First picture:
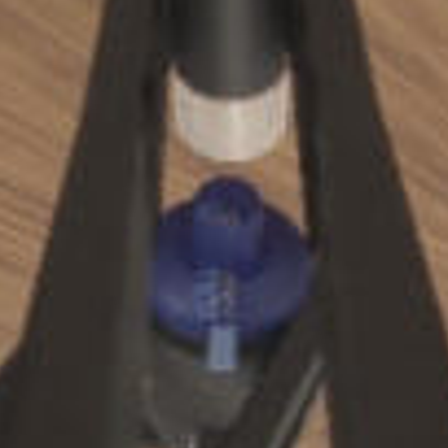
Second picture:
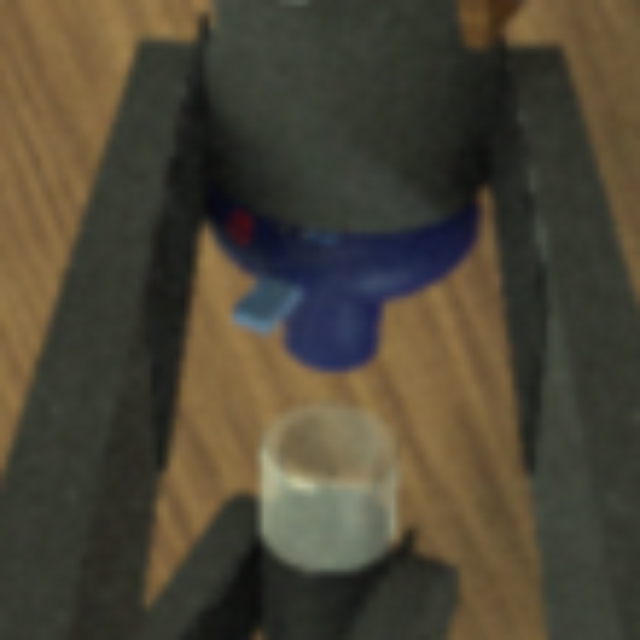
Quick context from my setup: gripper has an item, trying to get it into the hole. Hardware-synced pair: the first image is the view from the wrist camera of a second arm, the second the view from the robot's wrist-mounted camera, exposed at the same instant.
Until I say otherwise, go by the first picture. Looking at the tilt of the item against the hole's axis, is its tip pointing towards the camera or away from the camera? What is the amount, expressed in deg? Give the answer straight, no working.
1° towards
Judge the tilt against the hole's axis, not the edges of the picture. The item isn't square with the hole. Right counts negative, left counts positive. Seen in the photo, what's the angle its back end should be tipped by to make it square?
-2°
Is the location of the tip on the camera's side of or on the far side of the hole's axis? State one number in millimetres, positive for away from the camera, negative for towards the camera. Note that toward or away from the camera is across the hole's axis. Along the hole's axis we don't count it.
-1.7
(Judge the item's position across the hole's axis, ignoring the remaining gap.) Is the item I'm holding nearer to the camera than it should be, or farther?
It's nearer than it should be.
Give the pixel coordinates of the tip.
(227, 201)
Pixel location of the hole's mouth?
(231, 122)
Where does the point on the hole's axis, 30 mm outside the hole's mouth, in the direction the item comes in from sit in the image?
(233, 269)
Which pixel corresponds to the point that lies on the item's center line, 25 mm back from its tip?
(222, 308)
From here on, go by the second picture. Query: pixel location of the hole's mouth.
(330, 443)
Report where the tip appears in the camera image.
(330, 343)
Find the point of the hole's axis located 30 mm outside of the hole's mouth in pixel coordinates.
(339, 160)
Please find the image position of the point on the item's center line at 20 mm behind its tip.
(347, 143)
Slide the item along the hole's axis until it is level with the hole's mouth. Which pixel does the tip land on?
(327, 455)
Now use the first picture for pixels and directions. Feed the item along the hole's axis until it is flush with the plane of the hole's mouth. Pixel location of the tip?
(226, 133)
